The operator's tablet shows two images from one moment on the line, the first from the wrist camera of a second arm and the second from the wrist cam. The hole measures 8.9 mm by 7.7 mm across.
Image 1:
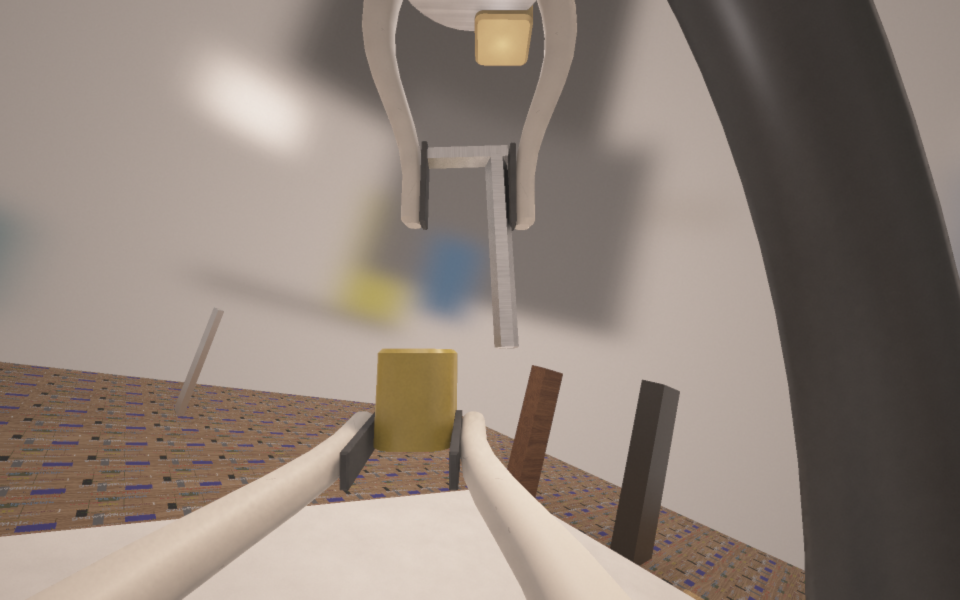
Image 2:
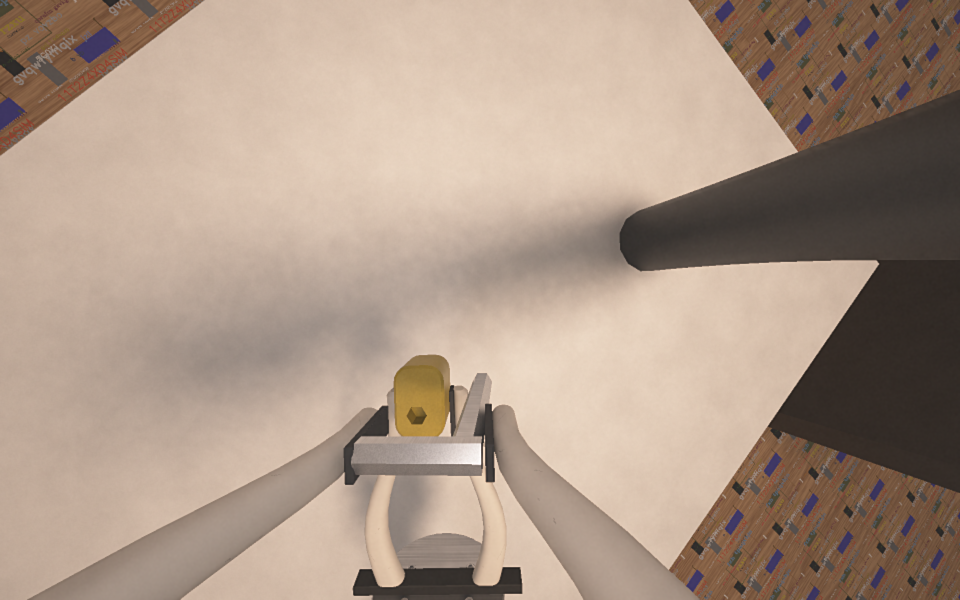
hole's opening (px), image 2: (416,415)
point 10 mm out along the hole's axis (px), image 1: (416,315)
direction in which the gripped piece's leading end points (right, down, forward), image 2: [0.07, -0.01, 1.00]
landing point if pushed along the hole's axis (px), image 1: (506,350)
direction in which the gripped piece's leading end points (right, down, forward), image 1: [0.05, 0.99, -0.16]
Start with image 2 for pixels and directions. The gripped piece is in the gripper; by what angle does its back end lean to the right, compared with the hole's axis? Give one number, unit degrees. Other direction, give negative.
-3.0
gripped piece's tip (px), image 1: (506,348)
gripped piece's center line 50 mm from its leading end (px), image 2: (471,423)
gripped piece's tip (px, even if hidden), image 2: (482,381)
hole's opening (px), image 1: (415,349)
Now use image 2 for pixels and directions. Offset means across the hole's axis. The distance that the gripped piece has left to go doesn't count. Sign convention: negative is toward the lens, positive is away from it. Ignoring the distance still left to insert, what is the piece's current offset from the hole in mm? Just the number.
-23.3
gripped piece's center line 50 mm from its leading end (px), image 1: (498,208)
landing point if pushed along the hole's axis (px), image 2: (482,381)
